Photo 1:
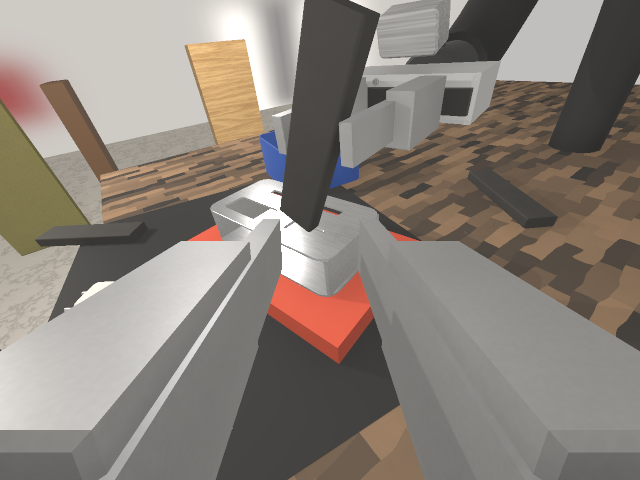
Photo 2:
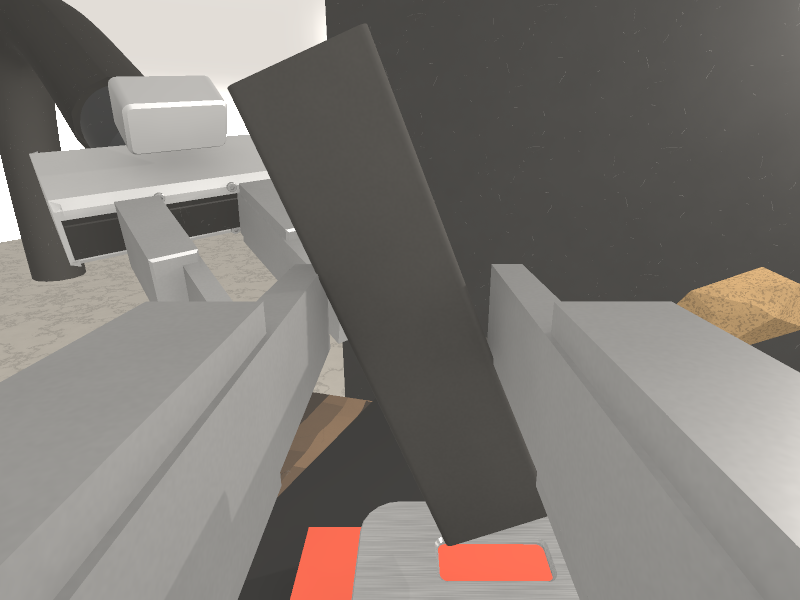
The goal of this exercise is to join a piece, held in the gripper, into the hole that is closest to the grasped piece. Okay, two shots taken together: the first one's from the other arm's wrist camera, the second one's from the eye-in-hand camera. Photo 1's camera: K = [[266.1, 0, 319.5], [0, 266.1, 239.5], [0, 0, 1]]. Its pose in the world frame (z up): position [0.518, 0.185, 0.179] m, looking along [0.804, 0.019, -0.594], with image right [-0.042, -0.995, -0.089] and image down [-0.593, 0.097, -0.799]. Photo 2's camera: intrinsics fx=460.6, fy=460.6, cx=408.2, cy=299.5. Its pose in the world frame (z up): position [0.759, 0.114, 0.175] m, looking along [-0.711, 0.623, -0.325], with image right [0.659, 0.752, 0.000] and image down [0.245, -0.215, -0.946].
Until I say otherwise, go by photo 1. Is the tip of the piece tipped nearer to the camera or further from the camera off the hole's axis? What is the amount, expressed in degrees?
further, 17°
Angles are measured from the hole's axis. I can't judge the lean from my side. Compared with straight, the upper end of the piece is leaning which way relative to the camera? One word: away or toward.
toward
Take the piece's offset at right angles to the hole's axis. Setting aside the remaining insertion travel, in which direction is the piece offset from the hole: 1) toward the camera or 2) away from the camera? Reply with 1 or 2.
1
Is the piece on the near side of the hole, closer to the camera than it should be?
Yes
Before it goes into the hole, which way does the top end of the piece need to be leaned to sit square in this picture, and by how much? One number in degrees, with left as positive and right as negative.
14°
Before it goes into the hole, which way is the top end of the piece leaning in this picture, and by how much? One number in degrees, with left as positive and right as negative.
-14°
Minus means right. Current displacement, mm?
2.0 mm
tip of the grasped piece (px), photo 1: [299, 217]
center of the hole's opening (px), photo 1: [303, 229]
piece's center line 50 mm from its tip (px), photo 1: [310, 163]
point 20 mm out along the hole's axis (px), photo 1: [300, 208]
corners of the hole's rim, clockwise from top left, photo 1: [283, 227], [294, 220], [324, 231], [313, 240]
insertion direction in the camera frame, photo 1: [0.09, 0.80, 0.59]
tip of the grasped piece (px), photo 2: [494, 514]
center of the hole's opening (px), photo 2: [493, 558]
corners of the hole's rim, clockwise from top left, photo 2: [437, 539], [542, 539], [555, 578], [440, 578]
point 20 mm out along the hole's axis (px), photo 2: [498, 503]
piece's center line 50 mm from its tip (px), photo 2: [433, 371]
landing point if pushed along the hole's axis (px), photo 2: [491, 550]
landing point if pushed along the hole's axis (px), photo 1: [301, 231]
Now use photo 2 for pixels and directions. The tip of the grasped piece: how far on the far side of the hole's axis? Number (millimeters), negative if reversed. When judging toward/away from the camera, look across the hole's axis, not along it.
2.7
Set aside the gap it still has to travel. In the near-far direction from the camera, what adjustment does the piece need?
Move it nearer the camera.
